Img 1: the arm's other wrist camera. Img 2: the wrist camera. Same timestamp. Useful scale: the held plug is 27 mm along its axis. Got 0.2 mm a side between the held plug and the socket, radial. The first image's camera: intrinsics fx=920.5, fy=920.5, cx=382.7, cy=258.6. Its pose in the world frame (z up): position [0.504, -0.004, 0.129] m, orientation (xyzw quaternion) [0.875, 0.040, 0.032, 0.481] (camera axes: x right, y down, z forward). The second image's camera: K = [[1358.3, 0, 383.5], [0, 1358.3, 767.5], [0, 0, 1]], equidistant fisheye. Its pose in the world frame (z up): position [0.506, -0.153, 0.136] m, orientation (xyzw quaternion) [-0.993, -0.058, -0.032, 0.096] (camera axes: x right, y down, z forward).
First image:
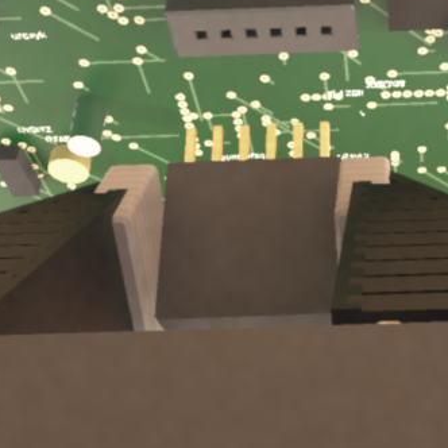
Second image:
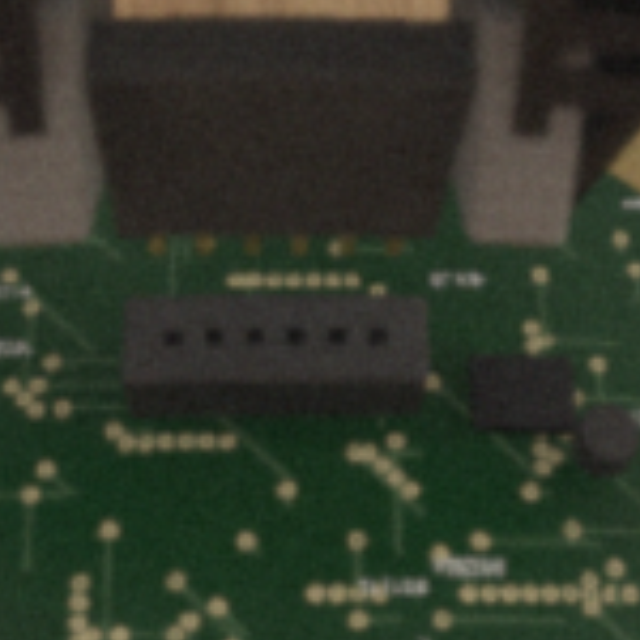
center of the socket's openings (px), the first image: [263, 33]
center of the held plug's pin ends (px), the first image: [258, 126]
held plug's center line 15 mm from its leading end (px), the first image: [254, 228]
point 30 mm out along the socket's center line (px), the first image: [250, 209]
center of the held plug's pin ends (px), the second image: [275, 246]
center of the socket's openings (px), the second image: [275, 335]
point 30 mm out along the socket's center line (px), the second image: [276, 119]
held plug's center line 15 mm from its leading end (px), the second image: [278, 149]
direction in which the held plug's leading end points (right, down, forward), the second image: [-0.08, 0.06, 0.99]
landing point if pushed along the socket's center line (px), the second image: [275, 347]
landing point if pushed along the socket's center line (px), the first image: [264, 40]
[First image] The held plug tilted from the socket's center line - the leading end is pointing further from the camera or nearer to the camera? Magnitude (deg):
7° nearer
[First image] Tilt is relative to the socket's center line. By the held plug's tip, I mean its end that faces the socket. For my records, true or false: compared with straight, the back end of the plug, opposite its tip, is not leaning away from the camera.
False
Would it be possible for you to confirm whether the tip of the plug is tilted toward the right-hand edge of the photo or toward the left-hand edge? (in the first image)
It is tilted toward the left-hand edge.
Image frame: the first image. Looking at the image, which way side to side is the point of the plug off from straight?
Left
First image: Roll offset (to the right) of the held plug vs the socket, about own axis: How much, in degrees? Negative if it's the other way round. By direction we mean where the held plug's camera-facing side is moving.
0
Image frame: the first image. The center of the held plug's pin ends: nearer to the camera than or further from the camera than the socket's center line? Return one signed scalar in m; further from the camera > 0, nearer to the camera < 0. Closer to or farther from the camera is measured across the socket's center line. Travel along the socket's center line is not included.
0.0012
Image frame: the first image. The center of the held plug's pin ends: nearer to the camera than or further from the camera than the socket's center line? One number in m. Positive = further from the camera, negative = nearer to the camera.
0.0012
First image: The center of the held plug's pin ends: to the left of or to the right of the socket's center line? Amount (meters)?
0.0003 m right
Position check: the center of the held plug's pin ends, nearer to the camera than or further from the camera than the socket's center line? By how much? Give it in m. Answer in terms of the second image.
0.0012 m nearer
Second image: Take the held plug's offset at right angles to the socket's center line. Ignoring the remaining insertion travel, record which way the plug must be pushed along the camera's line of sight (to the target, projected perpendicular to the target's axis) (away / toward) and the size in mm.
Away, 1.2 mm
